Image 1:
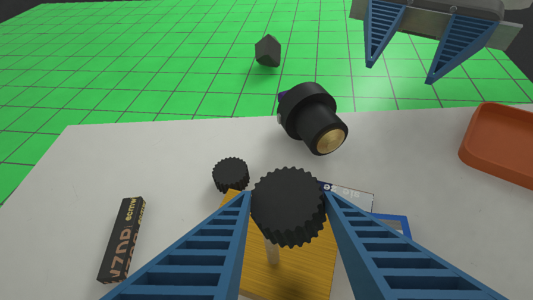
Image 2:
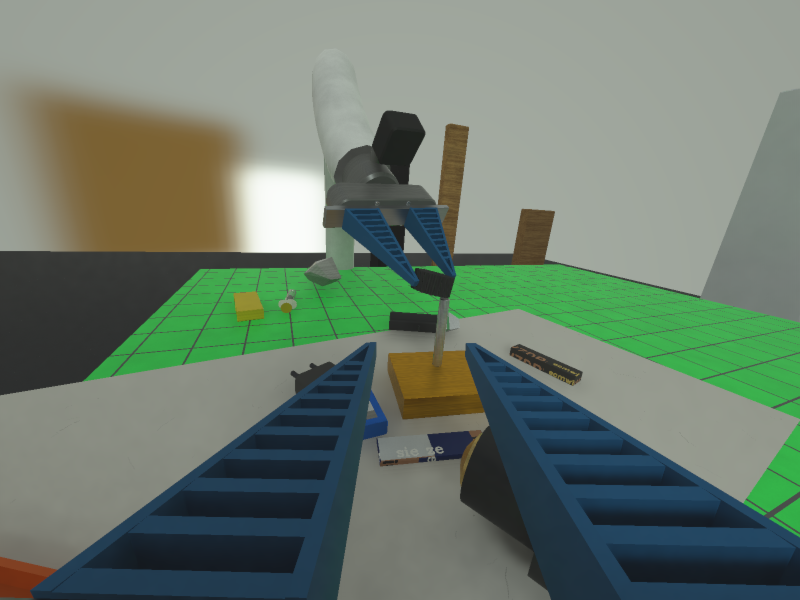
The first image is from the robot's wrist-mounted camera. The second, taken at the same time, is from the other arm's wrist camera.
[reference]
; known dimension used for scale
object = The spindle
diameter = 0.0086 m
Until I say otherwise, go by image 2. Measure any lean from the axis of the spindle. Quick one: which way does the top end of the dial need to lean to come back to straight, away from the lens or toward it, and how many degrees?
Toward the lens, 8°
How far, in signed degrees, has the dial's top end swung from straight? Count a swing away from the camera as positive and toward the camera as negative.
+8°
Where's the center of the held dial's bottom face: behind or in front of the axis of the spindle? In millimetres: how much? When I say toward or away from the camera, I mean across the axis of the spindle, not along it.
4.2 mm in front
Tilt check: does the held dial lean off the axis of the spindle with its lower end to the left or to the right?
left
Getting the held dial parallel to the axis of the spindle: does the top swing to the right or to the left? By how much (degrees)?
9 degrees left
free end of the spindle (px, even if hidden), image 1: (266, 211)
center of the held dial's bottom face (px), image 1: (291, 214)
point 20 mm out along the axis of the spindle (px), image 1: (263, 189)
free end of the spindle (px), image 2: (444, 298)
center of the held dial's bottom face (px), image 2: (429, 291)
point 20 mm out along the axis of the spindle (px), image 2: (447, 275)
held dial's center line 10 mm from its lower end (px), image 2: (433, 280)
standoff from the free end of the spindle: 5.6 mm
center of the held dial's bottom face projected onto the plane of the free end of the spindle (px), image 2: (429, 298)
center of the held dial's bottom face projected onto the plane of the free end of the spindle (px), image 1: (291, 219)
